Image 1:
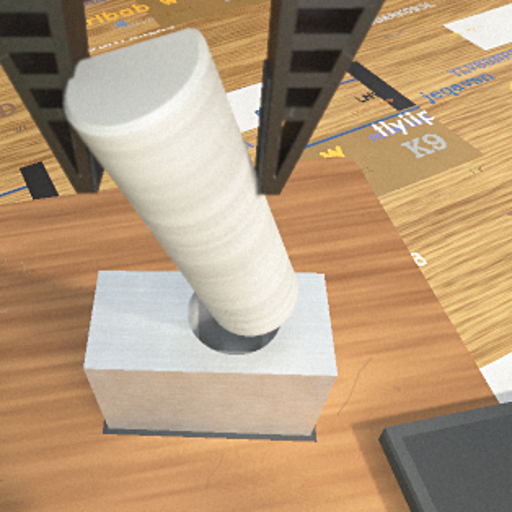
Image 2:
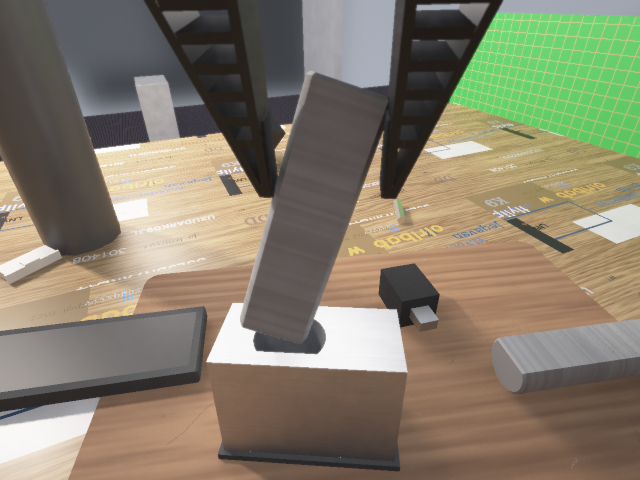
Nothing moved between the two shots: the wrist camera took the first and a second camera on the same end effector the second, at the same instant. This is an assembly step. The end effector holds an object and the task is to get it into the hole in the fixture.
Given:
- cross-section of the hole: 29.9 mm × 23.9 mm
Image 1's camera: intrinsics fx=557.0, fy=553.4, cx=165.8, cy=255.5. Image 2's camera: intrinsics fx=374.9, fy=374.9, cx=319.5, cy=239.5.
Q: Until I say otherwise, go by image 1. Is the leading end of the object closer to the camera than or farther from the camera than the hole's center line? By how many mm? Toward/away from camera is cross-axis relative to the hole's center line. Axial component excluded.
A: farther, 3 mm
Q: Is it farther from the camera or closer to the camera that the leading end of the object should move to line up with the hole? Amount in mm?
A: closer, 3 mm
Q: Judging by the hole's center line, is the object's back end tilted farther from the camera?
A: no
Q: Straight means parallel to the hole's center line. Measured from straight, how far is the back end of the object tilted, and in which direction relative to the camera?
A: 8°, toward the camera
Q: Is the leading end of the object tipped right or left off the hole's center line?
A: right
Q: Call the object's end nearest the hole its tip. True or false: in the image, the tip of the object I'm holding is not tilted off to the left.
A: True
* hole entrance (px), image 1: [234, 312]
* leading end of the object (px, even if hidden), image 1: [253, 295]
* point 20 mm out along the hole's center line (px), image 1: [236, 277]
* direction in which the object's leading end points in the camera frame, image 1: [0.36, 0.49, 0.80]
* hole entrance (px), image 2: [289, 336]
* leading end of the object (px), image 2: [274, 325]
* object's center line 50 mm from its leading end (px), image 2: [310, 212]
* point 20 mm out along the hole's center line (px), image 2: [287, 297]
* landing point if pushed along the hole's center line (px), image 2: [275, 339]
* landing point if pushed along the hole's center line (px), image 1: [252, 307]
